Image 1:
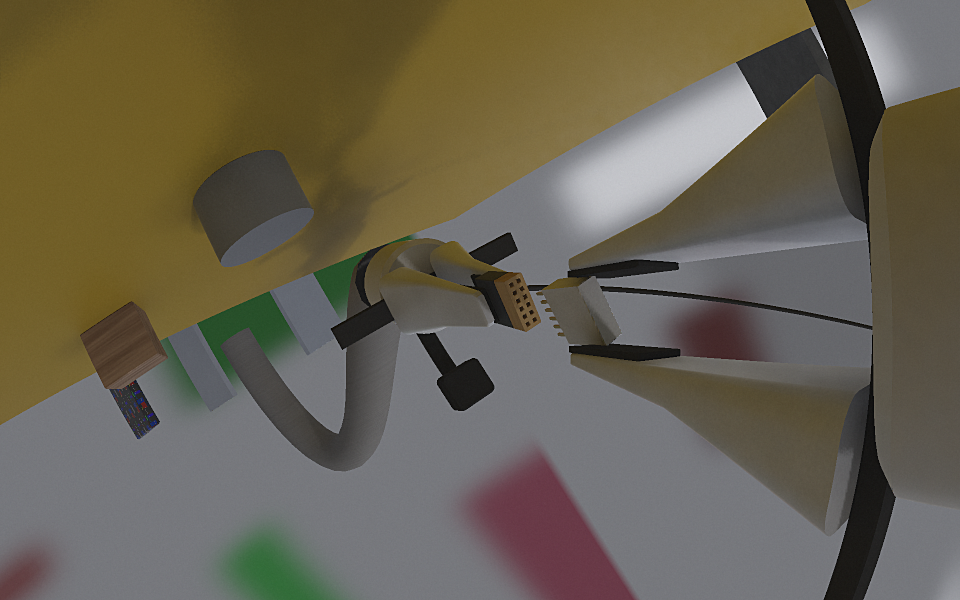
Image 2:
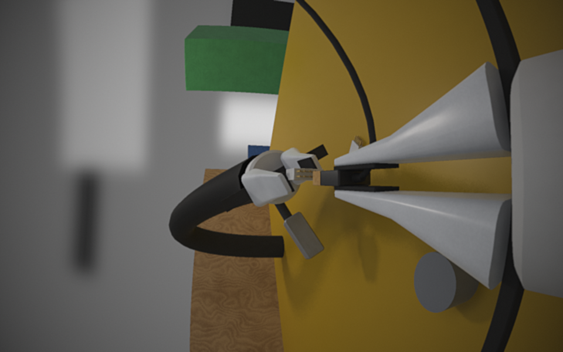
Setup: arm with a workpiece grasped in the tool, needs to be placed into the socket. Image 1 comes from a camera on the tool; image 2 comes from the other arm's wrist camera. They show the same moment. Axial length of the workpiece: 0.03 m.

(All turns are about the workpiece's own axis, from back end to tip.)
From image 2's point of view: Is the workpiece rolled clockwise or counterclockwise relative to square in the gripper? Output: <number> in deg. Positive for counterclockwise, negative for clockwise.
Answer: -30.4
